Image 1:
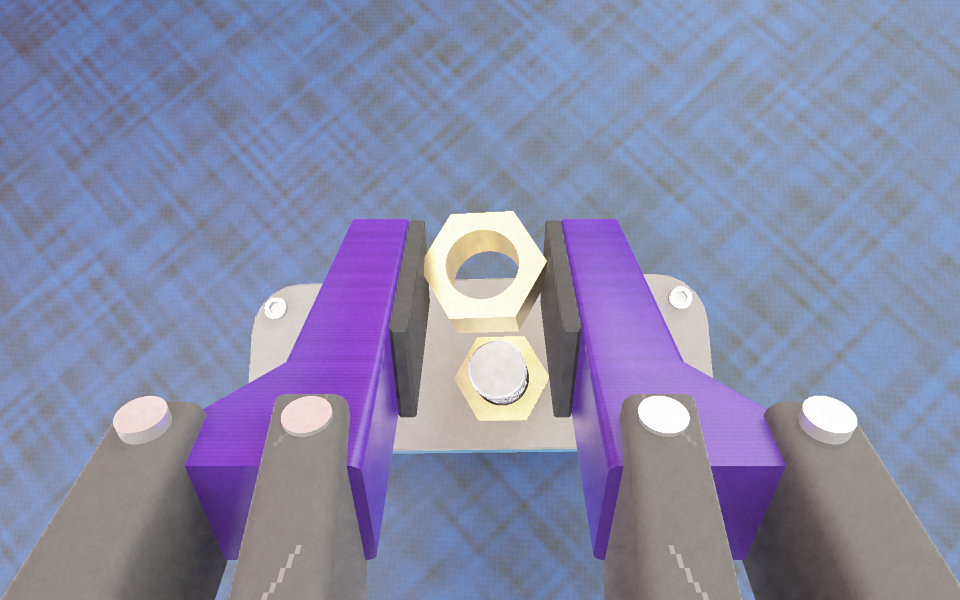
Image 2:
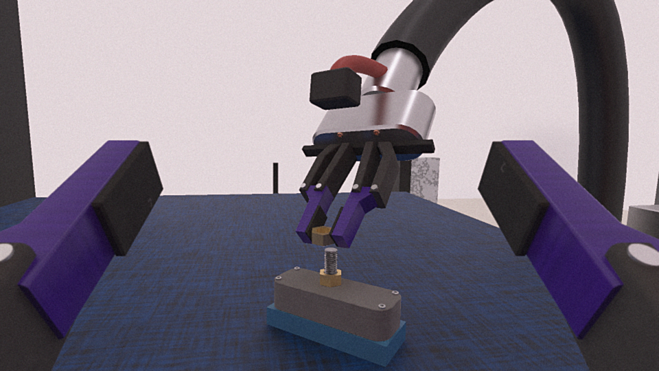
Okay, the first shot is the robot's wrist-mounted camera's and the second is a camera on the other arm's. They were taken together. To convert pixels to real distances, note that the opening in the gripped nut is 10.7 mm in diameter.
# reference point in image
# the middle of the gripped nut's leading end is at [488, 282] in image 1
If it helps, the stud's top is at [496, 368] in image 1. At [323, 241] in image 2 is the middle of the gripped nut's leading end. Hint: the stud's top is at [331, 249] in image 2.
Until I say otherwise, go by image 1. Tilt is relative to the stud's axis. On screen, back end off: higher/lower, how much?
Higher, 5.7°
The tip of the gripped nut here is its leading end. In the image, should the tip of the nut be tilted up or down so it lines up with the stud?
up
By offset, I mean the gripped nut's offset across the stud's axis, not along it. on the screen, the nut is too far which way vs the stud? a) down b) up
b
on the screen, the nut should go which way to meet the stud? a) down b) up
a
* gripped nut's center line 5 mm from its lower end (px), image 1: [484, 272]
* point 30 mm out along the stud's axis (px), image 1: [484, 345]
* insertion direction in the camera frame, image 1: [0.07, 0.21, 0.98]
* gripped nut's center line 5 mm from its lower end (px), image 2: [323, 234]
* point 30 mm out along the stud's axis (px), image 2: [331, 210]
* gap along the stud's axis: 9 mm
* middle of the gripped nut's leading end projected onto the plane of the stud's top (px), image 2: [323, 254]
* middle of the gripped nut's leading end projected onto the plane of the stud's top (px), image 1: [491, 295]
